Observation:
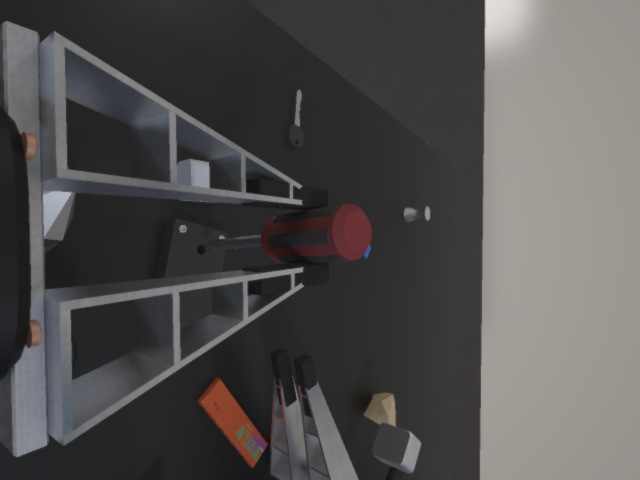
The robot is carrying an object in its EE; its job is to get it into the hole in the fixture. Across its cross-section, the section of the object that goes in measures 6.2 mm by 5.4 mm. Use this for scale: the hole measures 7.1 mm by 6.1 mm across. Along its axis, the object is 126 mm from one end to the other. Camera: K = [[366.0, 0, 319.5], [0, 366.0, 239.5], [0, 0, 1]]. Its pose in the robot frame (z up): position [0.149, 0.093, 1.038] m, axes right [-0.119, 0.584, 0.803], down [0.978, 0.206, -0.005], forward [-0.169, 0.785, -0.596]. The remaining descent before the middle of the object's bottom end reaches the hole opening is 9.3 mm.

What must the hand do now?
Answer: Swing the object's tail end 2.4° toward the bottom of the picture and 11.1° to the far side, pivoting on its leading end. Roll it 12.9° clockwise, as seen from its tail end. Shift the object 3 mm toward the bottom of the picture and 1 mm to the far side. Then guide it straight in.
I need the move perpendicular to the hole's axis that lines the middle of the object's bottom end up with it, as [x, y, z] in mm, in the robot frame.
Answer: [2.5, 1.8, 0.0]
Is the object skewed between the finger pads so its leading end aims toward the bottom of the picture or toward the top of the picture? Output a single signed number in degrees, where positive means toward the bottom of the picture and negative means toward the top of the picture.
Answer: 2.9
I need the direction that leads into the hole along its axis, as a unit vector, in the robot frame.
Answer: [0.00, 0.00, -1.00]
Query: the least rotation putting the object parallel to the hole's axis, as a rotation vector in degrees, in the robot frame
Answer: [-11, 0, 0]
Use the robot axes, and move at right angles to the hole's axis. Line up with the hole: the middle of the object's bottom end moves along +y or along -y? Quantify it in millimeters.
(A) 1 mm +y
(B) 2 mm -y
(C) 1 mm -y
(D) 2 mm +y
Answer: D
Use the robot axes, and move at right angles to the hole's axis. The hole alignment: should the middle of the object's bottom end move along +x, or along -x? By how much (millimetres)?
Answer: 2 mm +x
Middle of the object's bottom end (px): [209, 245]
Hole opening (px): [201, 249]
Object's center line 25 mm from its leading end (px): [228, 243]
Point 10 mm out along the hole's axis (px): [211, 249]
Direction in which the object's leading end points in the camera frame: [-0.67, 0.05, 0.74]
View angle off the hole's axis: 35.6°
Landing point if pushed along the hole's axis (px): [200, 245]
